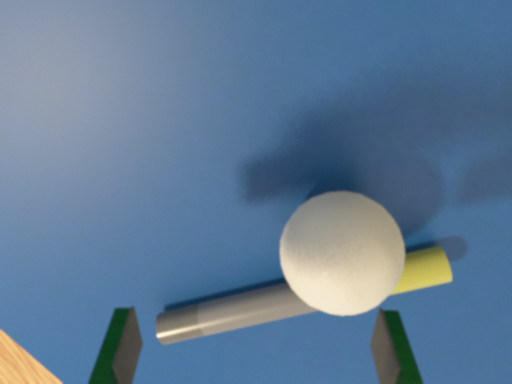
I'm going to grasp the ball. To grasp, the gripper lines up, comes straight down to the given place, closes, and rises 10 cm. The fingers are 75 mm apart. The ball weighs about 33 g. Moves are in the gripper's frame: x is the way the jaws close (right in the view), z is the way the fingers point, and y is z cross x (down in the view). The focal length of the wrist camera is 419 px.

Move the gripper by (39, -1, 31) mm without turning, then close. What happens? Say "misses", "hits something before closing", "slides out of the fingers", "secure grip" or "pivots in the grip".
secure grip

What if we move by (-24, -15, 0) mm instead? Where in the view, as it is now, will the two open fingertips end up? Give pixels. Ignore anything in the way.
(50, 291) and (300, 293)

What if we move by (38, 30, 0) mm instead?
(256, 380) and (465, 382)

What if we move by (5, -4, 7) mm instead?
(157, 299) and (385, 301)

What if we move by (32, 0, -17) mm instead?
(236, 375) and (500, 377)

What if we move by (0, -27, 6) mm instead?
(129, 250) and (384, 252)
